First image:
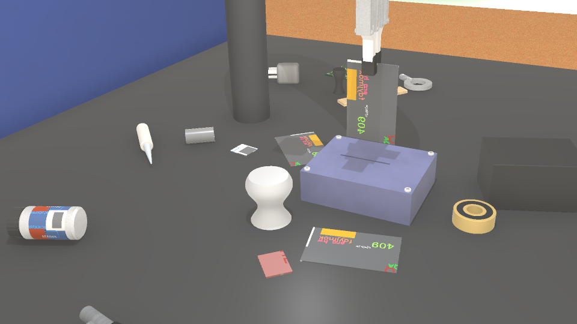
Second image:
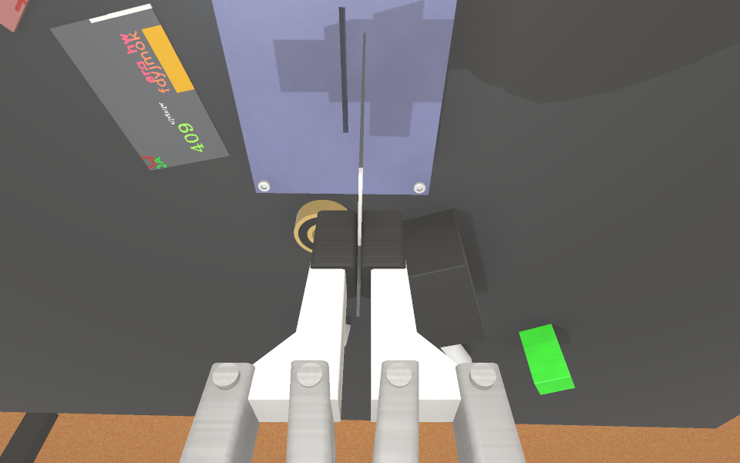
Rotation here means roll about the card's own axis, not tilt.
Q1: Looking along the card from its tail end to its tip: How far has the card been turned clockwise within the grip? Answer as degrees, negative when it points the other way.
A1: +2

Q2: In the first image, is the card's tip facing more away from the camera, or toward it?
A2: Away

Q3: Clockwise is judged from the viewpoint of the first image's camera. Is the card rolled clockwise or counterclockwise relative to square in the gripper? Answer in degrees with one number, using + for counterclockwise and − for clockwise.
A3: -2
